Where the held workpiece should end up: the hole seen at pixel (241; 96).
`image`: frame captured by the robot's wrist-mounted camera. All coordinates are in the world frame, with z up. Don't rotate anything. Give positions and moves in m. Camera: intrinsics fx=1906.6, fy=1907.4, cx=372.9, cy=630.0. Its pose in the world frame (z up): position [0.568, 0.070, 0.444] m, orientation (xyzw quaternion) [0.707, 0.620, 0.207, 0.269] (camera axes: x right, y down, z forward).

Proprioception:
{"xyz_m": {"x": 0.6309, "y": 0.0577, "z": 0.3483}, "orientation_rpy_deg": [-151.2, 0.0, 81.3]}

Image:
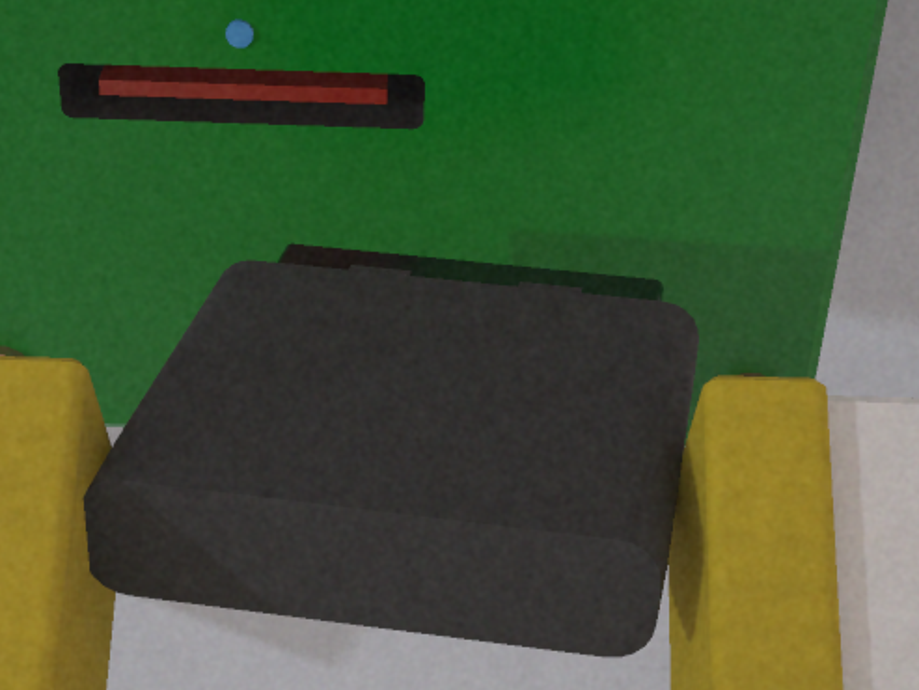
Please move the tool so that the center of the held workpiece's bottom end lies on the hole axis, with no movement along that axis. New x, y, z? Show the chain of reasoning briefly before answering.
Now at {"x": 0.6309, "y": 0.0577, "z": 0.3483}
Move by {"x": -0.0098, "y": -0.0163, "z": 0.0000}
x: 0.6309 - 0.0098 = 0.6211
y: 0.0577 - 0.0163 = 0.0414
z: 0.3483 + 0.0000 = 0.3483
So: {"x": 0.6211, "y": 0.0414, "z": 0.3483}
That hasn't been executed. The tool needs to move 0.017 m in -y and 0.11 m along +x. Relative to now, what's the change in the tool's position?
{"x": 0.1100, "y": -0.0170, "z": 0.0000}
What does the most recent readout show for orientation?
[-151.2, 0.0, 81.3]
